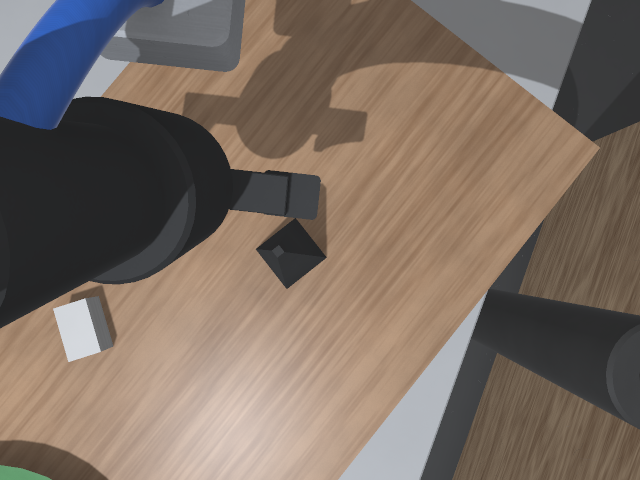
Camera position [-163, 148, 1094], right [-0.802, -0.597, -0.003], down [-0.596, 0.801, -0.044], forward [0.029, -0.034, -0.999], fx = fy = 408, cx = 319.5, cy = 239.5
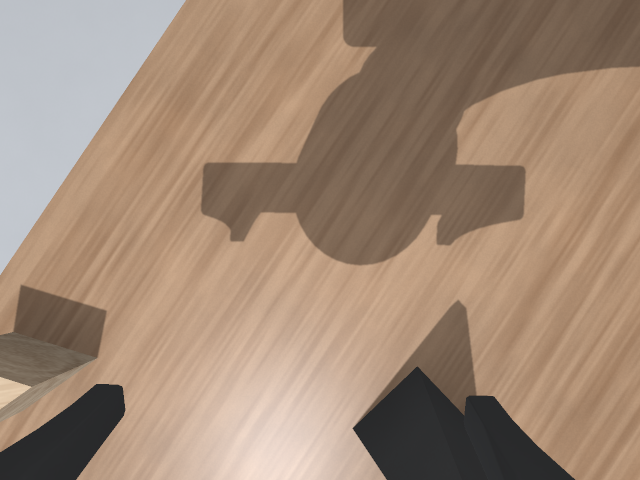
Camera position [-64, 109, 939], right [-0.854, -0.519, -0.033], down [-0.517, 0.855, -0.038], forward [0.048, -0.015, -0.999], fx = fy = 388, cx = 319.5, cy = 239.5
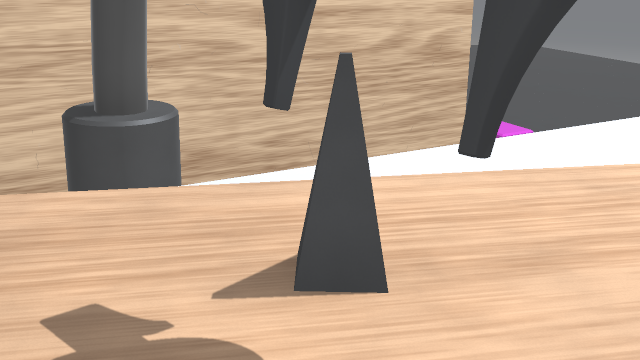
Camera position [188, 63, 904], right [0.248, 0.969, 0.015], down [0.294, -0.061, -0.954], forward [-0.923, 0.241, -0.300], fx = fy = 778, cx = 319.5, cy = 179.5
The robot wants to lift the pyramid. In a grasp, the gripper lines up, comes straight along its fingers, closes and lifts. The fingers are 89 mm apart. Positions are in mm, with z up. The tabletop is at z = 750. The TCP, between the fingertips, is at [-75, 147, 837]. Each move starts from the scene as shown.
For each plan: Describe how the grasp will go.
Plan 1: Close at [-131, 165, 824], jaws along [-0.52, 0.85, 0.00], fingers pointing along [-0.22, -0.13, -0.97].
It slips out as the fingers close.
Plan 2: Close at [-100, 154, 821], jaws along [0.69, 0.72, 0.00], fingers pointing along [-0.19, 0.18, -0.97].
The fingers miss it, and close on air.
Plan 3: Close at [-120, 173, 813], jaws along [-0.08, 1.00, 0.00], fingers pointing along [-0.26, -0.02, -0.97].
The fingers miss it, and close on air.
